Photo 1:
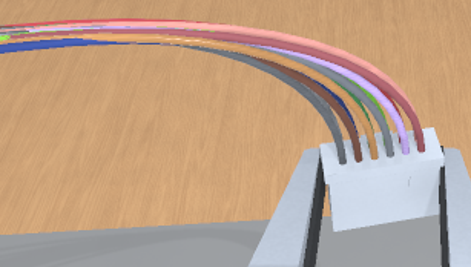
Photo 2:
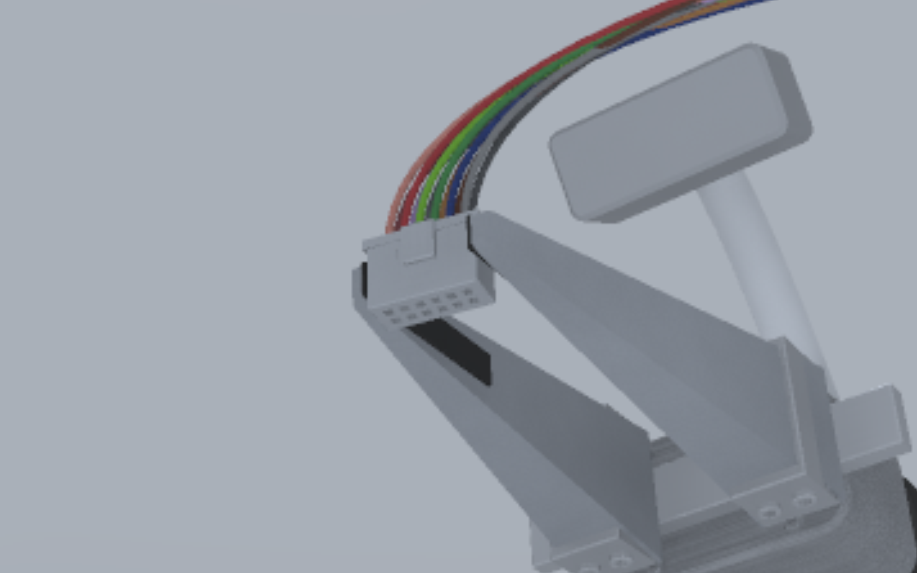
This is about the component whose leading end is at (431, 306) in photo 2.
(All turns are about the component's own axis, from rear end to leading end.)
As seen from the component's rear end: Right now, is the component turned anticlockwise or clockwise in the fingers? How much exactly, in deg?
12 deg anticlockwise
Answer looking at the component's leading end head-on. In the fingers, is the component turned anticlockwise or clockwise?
clockwise
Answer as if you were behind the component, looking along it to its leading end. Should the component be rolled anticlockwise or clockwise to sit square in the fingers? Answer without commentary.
clockwise
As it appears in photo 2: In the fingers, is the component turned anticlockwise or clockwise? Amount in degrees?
12 deg clockwise
